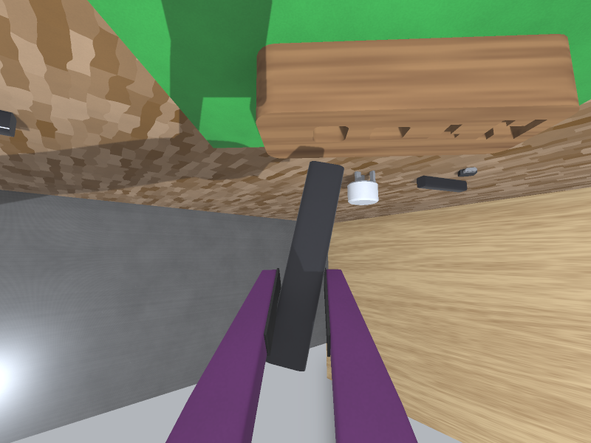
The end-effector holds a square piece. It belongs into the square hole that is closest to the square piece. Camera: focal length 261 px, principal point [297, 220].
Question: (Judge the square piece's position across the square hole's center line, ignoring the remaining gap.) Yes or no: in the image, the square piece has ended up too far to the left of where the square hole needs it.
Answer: Yes
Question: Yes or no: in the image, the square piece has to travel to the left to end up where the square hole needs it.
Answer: No
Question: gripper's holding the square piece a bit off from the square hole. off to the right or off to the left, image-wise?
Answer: to the left
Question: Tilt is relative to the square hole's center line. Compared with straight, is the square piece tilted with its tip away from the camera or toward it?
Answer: It's tilted with its tip away from the camera.
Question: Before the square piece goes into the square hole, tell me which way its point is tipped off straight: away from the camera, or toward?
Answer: Away
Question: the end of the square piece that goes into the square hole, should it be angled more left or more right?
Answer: left
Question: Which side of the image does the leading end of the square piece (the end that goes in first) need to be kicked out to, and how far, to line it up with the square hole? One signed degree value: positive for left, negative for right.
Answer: 12°
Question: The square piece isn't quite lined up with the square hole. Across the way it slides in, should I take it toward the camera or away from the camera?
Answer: away
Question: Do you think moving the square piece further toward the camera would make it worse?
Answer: Yes
